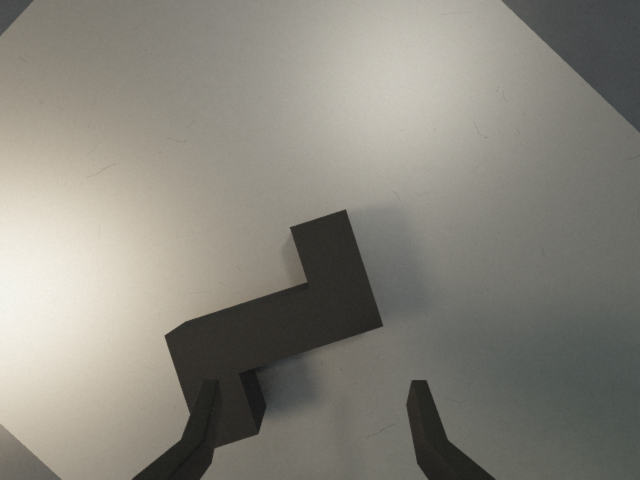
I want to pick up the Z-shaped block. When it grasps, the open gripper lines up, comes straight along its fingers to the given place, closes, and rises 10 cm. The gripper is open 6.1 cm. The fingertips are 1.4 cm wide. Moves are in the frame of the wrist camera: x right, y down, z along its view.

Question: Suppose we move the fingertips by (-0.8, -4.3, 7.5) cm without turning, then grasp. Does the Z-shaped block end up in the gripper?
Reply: No.

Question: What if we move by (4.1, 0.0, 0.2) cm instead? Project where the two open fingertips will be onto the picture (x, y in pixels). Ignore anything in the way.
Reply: (347, 390) and (531, 390)

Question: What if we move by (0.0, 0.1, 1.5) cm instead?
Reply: (230, 381) and (399, 382)

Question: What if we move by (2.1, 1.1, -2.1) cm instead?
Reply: (278, 459) and (498, 460)

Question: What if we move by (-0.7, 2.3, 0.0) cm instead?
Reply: (201, 462) and (387, 462)
